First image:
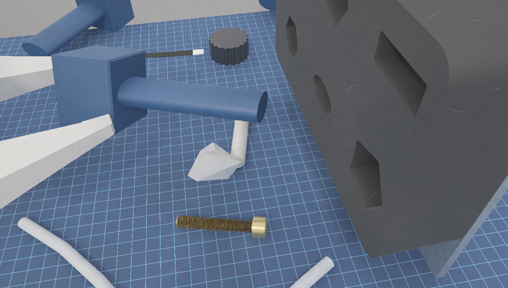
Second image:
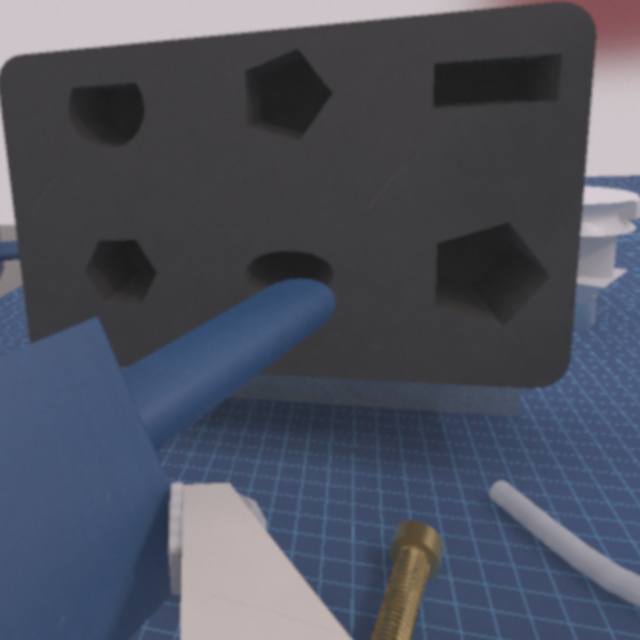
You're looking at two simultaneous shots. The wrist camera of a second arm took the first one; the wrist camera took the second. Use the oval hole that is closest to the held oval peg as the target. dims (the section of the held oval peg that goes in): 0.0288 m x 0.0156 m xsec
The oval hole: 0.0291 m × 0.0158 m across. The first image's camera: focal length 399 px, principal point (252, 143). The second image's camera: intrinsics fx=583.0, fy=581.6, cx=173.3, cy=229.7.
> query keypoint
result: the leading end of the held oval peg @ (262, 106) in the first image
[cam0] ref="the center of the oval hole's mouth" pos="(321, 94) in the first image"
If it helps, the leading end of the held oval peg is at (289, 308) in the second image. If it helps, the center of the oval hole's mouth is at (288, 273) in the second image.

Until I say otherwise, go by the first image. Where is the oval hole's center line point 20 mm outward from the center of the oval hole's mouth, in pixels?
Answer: (286, 100)
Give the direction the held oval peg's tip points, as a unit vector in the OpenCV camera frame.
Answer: [0.97, 0.13, -0.19]
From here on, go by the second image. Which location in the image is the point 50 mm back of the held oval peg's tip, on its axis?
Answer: (173, 385)
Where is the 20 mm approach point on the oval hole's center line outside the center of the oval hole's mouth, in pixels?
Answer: (284, 293)
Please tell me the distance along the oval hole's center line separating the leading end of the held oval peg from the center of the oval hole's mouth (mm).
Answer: 34 mm
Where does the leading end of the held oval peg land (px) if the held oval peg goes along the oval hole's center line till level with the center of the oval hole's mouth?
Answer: (296, 273)
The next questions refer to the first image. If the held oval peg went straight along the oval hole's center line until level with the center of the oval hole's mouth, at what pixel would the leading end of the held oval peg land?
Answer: (323, 97)
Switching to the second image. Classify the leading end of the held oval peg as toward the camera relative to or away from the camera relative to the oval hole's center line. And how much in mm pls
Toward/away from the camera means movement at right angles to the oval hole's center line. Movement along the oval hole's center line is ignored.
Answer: Toward, 1 mm
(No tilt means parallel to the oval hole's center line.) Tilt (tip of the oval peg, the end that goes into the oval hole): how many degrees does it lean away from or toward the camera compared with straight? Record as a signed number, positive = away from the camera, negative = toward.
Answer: -7°
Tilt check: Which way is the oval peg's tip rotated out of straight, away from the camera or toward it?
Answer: The tip is rotated 7° toward the camera.
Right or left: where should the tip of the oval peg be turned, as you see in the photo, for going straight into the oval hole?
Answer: left
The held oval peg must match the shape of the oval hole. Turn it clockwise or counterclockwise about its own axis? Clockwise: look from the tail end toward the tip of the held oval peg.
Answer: Clockwise
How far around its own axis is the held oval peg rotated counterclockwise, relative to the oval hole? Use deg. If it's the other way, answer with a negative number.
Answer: 26
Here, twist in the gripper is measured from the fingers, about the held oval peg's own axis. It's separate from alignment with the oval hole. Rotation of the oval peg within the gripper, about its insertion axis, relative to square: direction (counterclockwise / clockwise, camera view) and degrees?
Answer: counterclockwise, 26°
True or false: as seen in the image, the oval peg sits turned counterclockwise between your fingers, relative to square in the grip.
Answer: True
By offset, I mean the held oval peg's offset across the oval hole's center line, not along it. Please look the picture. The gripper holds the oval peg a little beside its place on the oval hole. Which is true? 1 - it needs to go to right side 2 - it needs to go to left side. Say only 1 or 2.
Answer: 2
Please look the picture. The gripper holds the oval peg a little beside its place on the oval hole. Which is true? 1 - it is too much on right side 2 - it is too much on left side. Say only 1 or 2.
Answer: 1
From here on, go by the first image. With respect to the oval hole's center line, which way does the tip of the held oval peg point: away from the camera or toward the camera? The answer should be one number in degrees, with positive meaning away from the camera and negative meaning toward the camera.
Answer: -20
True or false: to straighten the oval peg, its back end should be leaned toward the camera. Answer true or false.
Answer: true
